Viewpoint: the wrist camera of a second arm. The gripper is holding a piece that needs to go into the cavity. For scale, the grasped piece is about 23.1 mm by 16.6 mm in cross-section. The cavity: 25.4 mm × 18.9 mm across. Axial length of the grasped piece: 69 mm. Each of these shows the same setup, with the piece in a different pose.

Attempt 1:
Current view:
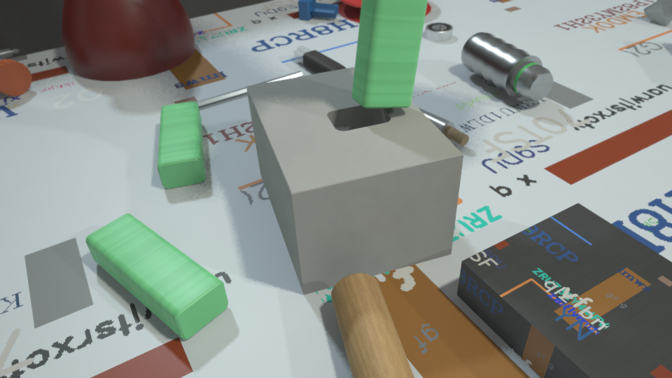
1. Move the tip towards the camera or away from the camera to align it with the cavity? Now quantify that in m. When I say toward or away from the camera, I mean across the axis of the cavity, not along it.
Towards, 0.003 m
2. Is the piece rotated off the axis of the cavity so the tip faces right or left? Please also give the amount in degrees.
Left, 7°
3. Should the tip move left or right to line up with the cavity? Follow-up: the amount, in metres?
Left, 0.010 m
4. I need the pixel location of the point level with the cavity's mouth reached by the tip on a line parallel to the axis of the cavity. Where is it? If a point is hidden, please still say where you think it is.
(380, 113)

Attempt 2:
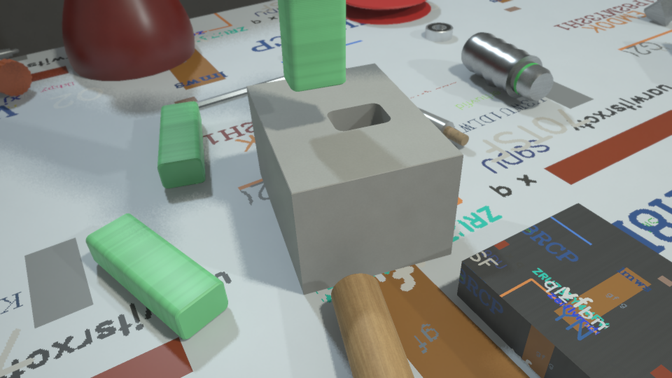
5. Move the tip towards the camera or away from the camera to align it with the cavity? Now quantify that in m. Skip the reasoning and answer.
Away, 0.003 m
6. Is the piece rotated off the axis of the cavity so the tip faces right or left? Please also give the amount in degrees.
Left, 2°
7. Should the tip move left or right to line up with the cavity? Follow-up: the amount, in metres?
Right, 0.018 m
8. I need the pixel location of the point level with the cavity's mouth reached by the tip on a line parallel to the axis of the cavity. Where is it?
(317, 122)

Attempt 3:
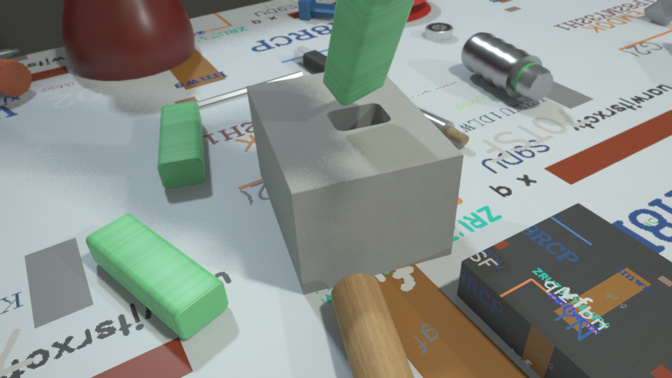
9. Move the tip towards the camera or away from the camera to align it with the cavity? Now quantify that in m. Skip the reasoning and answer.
0.000 m
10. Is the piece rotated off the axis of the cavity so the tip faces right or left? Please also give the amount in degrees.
Left, 10°
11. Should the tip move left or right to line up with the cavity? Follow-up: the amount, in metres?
Right, 0.002 m
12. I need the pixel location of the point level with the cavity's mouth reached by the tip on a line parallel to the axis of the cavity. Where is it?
(354, 116)

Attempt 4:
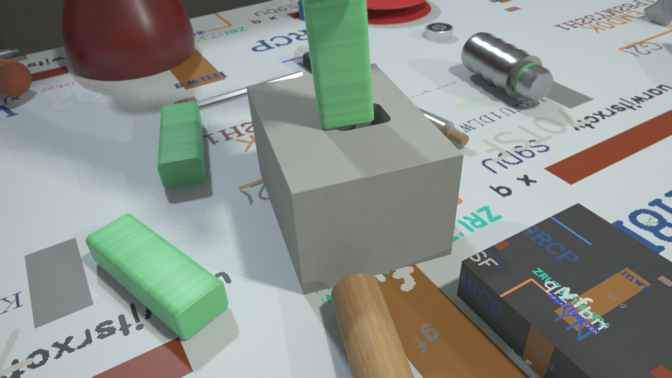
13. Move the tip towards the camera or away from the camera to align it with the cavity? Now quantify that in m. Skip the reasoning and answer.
Away, 0.002 m
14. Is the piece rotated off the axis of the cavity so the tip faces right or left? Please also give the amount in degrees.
Right, 3°
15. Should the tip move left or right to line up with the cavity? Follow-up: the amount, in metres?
Right, 0.006 m
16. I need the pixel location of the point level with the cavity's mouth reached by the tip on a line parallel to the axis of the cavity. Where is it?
(345, 119)

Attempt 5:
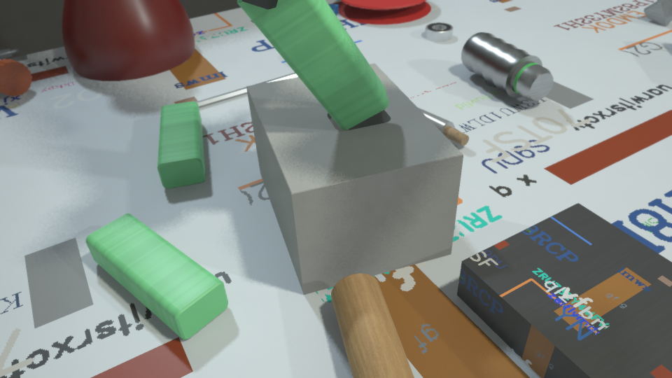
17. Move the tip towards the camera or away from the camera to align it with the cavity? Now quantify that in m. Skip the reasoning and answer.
Away, 0.005 m
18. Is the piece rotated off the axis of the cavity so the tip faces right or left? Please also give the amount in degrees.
Right, 29°
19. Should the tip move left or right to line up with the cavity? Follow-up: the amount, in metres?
Left, 0.002 m
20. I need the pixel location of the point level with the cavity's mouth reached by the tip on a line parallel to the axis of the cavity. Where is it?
(364, 121)

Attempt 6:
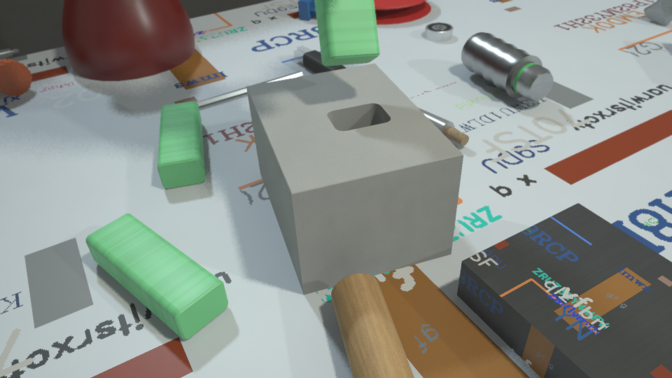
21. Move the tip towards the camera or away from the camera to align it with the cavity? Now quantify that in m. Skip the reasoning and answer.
Towards, 0.014 m
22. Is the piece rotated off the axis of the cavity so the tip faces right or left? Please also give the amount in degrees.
Right, 5°
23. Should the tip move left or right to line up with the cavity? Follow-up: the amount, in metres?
Right, 0.003 m
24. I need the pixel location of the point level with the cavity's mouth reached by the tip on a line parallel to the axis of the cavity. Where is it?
(352, 102)

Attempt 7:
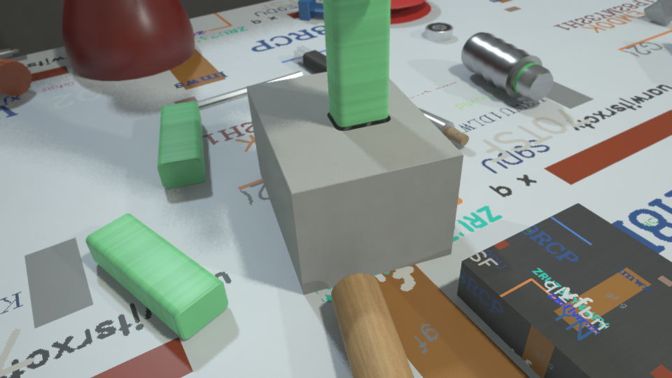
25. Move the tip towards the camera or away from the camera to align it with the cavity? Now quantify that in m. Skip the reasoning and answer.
0.000 m
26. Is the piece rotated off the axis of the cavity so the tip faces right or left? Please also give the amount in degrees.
0°
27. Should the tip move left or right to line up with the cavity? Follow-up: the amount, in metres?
0.000 m
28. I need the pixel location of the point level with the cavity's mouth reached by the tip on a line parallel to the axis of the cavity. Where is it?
(358, 116)

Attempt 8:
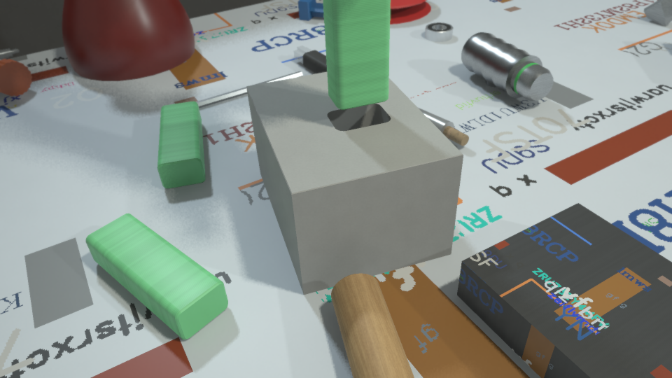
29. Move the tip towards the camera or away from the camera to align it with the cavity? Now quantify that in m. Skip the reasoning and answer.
0.000 m
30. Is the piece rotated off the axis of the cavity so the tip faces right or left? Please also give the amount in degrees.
0°
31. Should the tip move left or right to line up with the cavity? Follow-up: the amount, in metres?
0.000 m
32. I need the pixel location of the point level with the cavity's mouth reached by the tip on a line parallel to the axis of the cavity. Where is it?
(358, 116)
